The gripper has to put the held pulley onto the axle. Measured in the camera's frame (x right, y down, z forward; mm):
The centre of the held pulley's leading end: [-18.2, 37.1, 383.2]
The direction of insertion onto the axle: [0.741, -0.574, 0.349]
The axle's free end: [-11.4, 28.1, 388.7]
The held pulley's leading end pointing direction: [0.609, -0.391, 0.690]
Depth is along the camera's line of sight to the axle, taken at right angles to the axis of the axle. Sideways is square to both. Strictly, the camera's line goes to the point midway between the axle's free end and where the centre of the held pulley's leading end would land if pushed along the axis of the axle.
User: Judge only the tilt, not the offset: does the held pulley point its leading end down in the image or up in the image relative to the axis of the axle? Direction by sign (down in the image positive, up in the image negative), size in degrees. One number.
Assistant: 3
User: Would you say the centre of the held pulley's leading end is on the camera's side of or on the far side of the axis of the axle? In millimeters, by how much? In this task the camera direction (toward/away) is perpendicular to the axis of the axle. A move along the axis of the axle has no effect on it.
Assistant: 1.2 mm to the camera's side
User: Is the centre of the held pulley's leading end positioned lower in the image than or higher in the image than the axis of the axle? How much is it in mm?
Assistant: 3.1 mm lower
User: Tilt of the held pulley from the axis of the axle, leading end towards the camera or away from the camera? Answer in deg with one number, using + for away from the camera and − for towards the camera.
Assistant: 23
